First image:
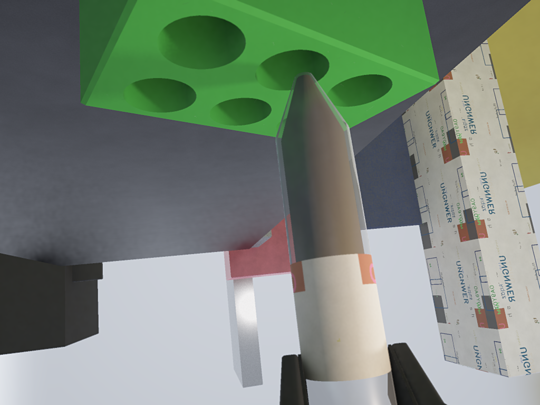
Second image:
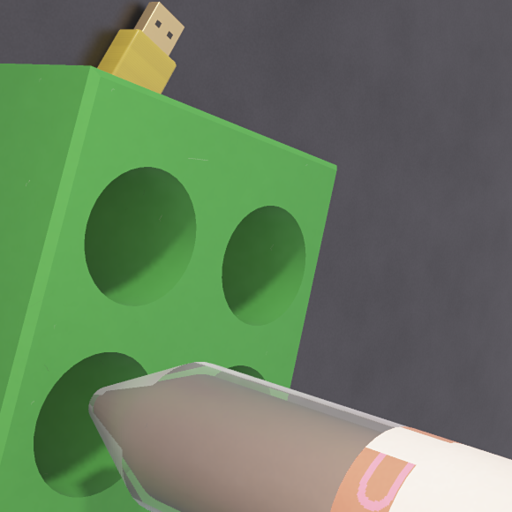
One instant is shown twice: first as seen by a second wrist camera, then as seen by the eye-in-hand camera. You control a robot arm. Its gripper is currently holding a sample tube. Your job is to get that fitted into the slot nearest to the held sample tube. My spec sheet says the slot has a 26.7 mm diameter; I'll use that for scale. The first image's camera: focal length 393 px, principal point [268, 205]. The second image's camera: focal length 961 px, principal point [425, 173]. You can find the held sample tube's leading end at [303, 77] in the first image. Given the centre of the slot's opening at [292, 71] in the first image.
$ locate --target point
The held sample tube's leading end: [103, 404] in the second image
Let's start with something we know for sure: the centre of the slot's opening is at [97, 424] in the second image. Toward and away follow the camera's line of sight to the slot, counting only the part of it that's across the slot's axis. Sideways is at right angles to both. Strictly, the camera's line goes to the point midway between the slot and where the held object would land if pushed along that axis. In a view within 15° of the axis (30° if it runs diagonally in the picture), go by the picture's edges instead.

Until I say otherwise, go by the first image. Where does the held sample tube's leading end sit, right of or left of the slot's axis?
right
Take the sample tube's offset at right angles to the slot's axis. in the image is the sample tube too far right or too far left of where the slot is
too far right
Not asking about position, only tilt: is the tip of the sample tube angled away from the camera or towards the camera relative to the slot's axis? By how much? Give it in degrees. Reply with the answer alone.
3 degrees away
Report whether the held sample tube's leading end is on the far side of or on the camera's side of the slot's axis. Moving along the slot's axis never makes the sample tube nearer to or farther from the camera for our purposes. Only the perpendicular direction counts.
far side
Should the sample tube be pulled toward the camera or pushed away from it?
pulled
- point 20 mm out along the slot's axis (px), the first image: [299, 123]
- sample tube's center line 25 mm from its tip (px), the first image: [312, 140]
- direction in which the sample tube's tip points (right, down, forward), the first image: [-0.10, -0.96, 0.25]
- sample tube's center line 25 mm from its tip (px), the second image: [193, 440]
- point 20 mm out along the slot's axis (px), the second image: [171, 449]
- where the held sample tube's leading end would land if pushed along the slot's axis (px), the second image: [97, 402]
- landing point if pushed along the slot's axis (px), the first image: [302, 72]
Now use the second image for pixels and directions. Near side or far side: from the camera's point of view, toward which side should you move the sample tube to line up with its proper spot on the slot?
Far side
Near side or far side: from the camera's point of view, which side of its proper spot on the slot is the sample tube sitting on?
Near side
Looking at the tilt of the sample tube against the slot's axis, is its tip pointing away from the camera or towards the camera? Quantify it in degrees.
2 degrees away
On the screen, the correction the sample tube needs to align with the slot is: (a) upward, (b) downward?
(b) downward
